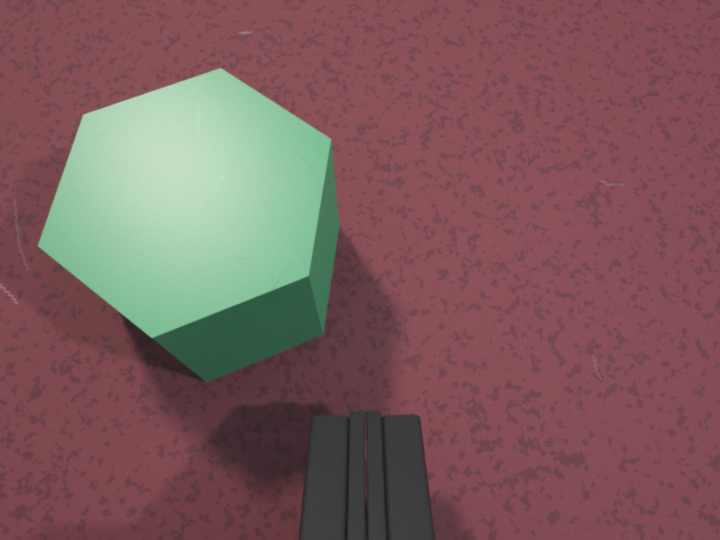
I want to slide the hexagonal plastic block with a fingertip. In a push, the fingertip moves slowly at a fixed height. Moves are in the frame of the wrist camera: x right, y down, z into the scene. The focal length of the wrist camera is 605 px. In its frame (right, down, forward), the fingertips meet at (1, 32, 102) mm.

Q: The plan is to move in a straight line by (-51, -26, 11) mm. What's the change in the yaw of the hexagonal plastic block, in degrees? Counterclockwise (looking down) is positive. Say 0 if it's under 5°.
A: -44

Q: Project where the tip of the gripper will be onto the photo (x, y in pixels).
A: (93, 302)

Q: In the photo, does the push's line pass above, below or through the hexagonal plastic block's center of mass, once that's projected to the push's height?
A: Below it
